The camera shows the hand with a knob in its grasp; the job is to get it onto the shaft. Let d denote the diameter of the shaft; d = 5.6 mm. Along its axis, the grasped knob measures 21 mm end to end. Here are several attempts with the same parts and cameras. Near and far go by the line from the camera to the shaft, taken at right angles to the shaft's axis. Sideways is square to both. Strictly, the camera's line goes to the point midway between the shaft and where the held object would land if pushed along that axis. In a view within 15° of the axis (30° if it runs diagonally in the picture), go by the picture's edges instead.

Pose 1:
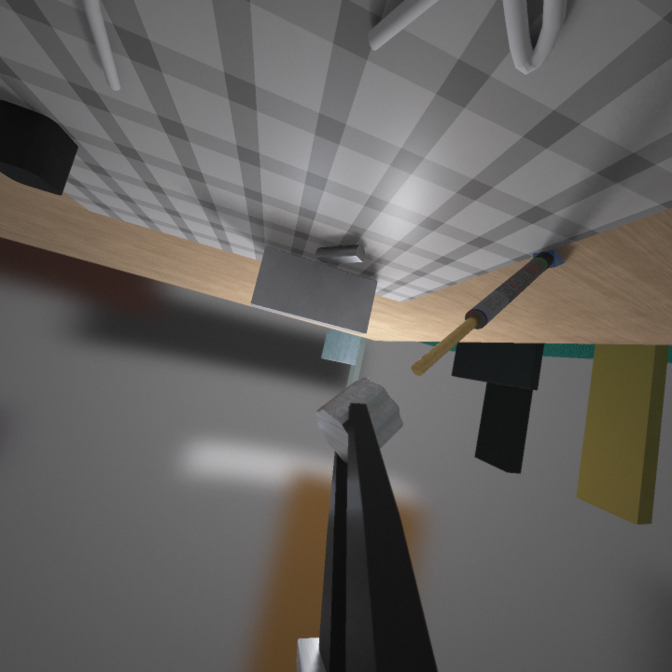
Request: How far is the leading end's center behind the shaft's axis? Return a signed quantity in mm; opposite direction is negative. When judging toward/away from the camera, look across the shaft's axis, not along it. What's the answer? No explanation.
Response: 0.0

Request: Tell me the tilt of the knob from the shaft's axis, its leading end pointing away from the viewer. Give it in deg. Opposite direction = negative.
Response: 0
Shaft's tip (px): (416, 370)
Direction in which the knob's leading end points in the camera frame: [0.74, -0.45, 0.50]
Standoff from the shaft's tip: 25.2 mm

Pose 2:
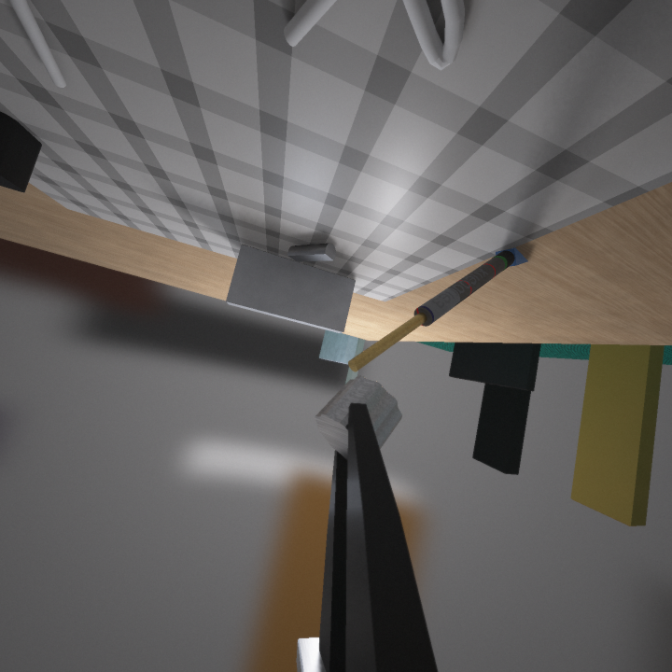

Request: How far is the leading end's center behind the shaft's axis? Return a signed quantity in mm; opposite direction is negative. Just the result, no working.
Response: -7.3

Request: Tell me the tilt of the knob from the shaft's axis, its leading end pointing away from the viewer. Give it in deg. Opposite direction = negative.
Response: +2
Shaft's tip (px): (352, 366)
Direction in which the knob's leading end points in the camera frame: [0.63, -0.55, 0.55]
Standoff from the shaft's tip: 5.5 mm

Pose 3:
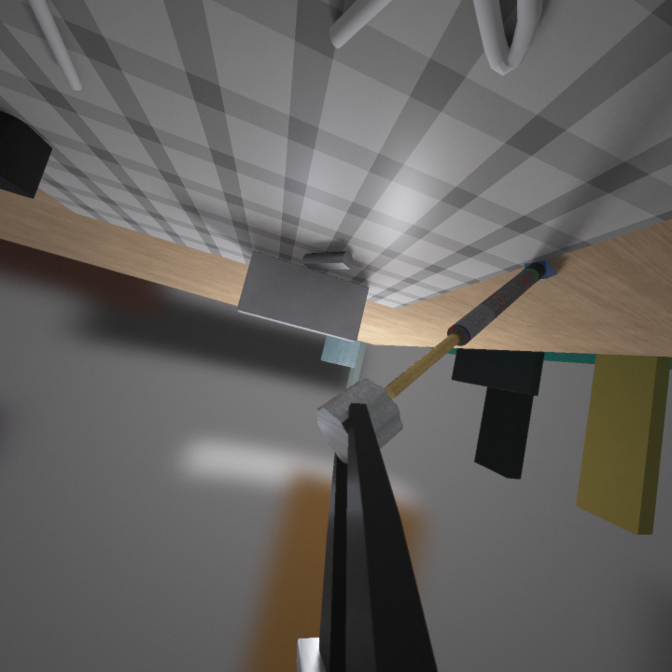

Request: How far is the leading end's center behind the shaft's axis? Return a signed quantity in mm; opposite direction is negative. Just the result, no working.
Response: -0.2
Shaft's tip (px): (389, 392)
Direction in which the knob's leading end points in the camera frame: [0.77, -0.41, 0.49]
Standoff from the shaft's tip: 7.7 mm

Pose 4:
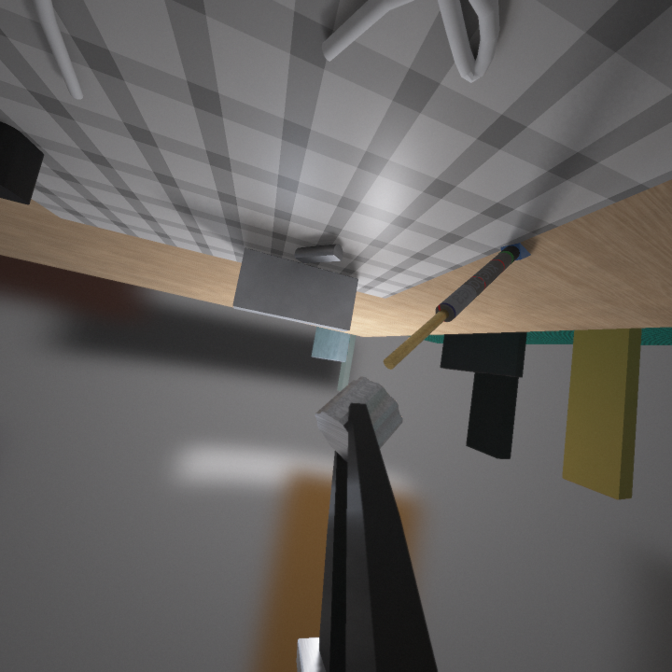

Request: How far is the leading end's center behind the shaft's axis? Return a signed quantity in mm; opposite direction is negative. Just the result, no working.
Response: -6.2

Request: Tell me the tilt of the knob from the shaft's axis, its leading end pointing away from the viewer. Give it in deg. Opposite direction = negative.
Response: 0
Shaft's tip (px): (388, 364)
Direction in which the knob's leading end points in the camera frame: [0.69, -0.50, 0.52]
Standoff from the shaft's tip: 21.3 mm

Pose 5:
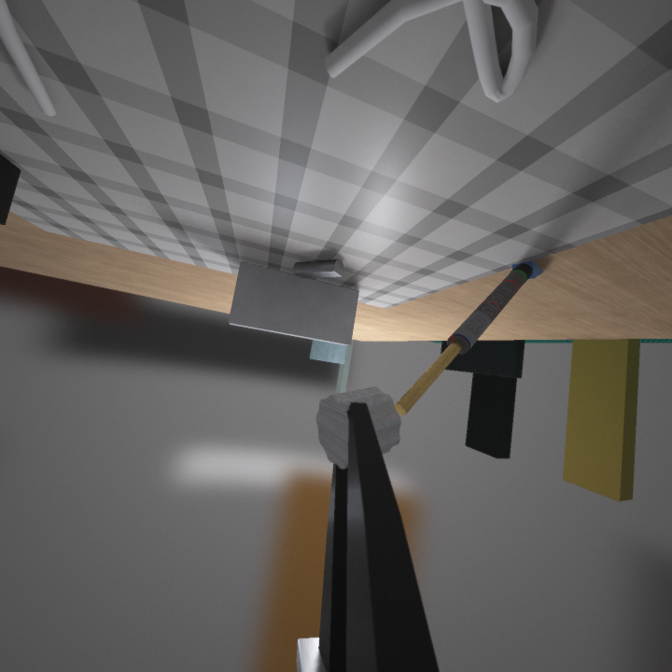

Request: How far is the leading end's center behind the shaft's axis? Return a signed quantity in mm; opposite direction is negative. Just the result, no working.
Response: -2.0

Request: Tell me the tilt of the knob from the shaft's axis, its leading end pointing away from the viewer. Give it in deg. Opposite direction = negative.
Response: +17
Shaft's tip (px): (400, 410)
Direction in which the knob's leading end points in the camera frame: [0.83, -0.04, 0.55]
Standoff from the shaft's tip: 10.6 mm
